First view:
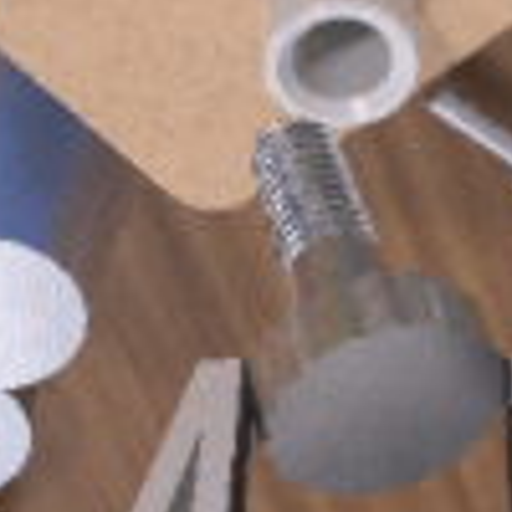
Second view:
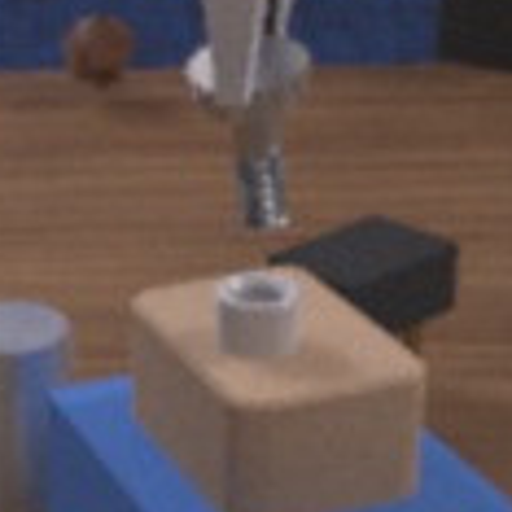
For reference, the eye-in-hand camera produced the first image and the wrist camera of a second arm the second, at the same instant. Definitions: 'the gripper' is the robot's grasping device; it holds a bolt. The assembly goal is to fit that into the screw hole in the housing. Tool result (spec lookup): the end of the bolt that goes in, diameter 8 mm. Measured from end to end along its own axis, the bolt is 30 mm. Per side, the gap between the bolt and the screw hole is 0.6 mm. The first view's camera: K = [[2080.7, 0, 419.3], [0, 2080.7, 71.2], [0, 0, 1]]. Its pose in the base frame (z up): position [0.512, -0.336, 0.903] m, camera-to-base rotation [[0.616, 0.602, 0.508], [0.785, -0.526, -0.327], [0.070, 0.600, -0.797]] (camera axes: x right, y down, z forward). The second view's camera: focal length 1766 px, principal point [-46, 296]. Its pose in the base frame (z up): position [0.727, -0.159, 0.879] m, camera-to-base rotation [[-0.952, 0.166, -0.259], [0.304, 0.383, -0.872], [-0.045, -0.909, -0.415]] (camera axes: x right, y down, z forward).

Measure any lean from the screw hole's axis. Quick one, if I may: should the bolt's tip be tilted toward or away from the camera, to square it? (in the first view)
Away
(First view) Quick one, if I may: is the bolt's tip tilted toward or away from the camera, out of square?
Toward
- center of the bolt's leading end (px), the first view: [292, 148]
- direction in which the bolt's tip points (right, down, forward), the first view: [-0.28, -0.63, 0.72]
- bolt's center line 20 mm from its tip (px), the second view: [253, 116]
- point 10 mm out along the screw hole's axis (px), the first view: [347, 138]
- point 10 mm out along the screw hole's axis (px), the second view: [259, 234]
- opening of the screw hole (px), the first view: [342, 67]
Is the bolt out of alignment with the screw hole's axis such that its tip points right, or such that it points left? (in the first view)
left
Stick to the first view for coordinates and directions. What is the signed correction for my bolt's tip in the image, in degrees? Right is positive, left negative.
12°
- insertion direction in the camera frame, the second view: [0.05, 0.91, 0.42]
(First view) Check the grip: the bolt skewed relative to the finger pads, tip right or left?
left
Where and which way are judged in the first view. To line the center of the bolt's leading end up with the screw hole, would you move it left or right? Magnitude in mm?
right, 5 mm
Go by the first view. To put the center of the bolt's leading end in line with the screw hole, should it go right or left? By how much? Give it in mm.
right, 5 mm
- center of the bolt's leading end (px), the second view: [264, 219]
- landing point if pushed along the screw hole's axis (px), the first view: [289, 71]
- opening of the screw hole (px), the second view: [257, 289]
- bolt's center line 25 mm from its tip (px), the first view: [370, 366]
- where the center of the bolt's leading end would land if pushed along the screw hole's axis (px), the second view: [262, 278]
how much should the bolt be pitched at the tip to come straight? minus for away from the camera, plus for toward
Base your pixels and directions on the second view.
+11°
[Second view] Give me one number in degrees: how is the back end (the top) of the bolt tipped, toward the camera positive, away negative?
+11°
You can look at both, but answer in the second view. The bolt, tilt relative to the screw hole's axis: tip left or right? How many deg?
right, 6°
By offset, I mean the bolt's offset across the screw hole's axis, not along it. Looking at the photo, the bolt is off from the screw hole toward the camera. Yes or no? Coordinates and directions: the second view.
No
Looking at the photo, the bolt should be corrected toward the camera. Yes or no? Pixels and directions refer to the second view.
Yes
